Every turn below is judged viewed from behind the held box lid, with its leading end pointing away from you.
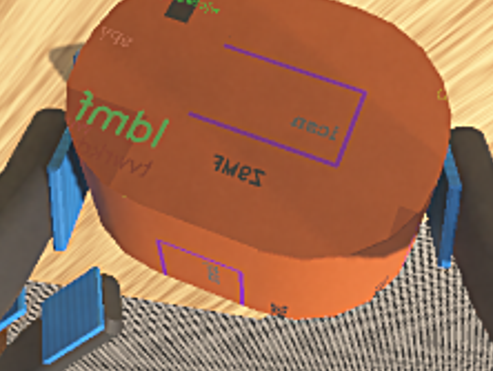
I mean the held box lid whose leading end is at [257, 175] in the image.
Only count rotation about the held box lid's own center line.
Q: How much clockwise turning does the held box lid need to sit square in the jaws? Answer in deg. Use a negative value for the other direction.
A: -19.1

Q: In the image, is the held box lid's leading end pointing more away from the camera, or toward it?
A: away
